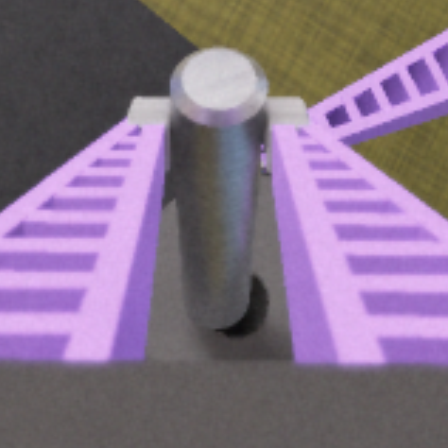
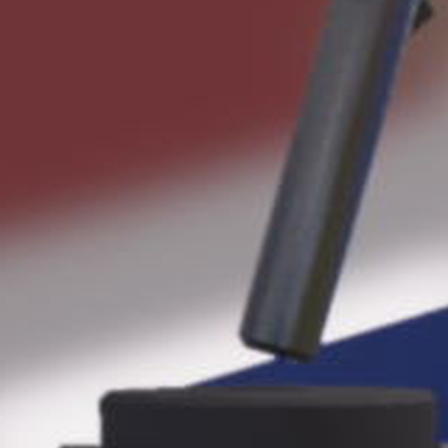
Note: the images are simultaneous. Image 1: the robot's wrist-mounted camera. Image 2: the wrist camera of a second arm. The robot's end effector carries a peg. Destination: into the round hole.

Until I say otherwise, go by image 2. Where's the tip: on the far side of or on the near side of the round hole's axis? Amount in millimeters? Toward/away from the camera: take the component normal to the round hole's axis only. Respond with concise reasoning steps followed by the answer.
Tip at (274, 356), round hole at (265, 389)
Gap along the axis ≈ 6.3 mm
Pushed straight in, it lands at (274, 388)
Its miss has a component of 1.0 px to the far side
Scale that way ≈ 0.18 px/mm
Offset = 1.0 / 0.18 = 5.6 mm
Answer: Far side, 5.6 mm
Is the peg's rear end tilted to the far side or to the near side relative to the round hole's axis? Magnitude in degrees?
0 degrees
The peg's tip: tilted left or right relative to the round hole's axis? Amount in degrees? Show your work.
Tip at (274, 356)
50 mm back along its center line: (345, 100)
If it were straight, that would be at (274, 90)
The difference has a component of 71.1 px right
At about 5.29 px/mm, that's 71.1 / 5.29 = 13.4 mm
Its rear end leans asin(13.4 / 50) = 16° that way, so its tip points left
Answer: Left, 16 degrees
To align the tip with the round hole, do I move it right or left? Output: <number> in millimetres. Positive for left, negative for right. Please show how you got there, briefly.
Tip at (274, 356), round hole at (265, 389)
Gap along the axis ≈ 6.3 mm
Pushed straight in, it lands at (274, 388)
Its miss has a component of 9.2 px right
Scale that way ≈ 5.2 px/mm
Offset = 9.2 / 5.2 = 1.8 mm
Answer: 1.8
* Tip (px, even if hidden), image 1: (215, 299)
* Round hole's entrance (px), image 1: (236, 302)
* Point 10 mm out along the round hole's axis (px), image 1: (242, 295)
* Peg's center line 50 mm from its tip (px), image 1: (217, 197)
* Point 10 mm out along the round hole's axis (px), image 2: (265, 336)
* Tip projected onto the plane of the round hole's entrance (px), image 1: (212, 303)
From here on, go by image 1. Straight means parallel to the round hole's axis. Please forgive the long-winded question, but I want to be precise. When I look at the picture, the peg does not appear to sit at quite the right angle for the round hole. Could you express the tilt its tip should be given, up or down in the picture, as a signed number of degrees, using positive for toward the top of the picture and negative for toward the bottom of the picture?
+14°
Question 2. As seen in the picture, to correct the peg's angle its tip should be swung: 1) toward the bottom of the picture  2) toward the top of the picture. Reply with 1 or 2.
2
